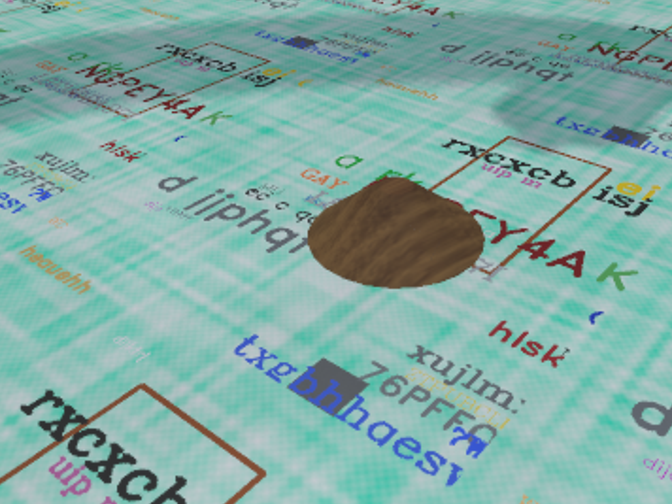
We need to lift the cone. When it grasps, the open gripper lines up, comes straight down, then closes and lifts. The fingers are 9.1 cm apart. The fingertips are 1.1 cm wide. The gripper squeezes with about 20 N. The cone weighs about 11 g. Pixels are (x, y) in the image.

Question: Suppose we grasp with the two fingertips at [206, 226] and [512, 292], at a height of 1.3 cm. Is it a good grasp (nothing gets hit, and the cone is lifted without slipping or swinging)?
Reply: No
